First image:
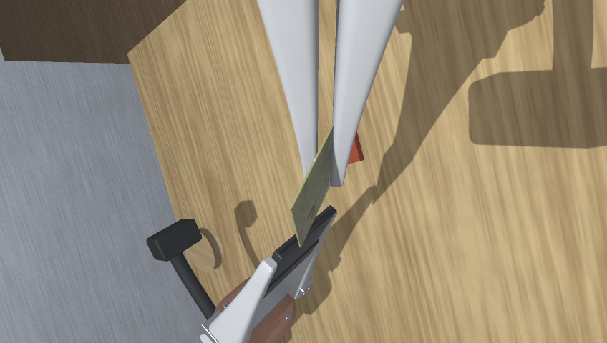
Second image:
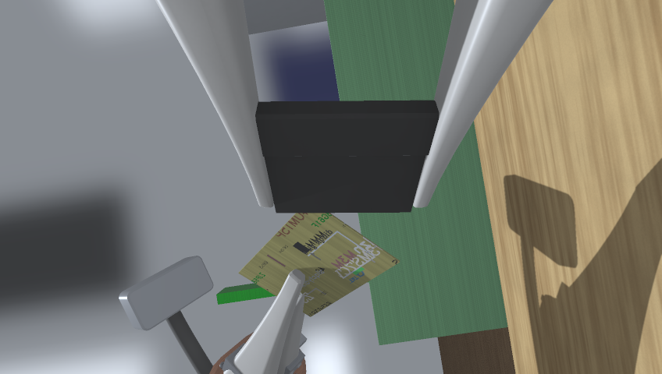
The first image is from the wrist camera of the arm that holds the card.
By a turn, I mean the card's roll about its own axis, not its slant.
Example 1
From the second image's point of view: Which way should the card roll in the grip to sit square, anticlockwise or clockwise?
Clockwise

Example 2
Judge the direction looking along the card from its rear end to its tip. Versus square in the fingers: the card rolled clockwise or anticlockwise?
Clockwise

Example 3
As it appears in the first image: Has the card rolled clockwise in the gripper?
Yes
